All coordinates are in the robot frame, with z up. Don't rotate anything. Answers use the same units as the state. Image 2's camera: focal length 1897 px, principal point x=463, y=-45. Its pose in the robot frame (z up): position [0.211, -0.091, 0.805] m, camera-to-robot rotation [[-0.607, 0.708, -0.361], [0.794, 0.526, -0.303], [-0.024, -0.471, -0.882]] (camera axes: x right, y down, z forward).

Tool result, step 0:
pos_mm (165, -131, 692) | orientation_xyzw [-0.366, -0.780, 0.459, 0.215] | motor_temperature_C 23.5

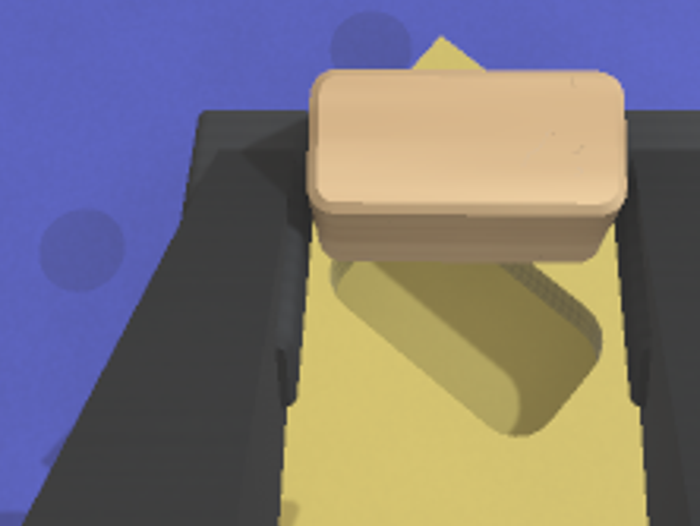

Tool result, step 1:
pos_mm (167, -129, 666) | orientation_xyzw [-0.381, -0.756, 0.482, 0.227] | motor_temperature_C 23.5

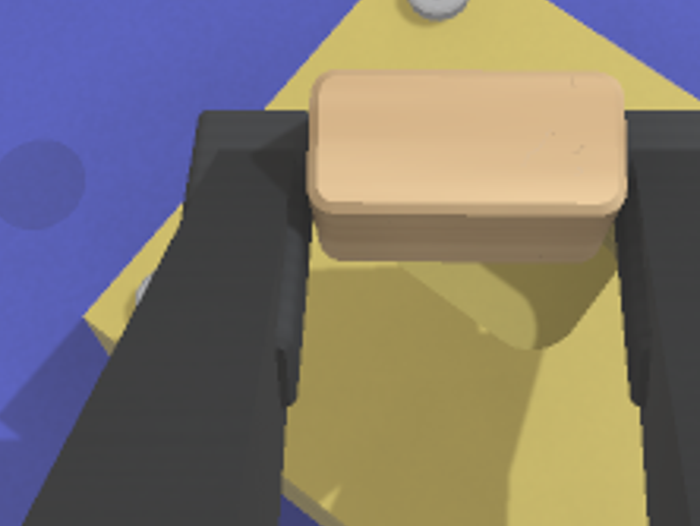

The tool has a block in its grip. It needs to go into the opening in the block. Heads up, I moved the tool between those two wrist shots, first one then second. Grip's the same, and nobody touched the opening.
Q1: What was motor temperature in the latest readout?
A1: 23.5 C

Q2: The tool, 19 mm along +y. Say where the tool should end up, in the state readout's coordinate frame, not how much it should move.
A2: (167, -110, 666)

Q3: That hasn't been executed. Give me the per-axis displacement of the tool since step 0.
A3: (2, 2, -26)

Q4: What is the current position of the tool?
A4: (167, -129, 666)
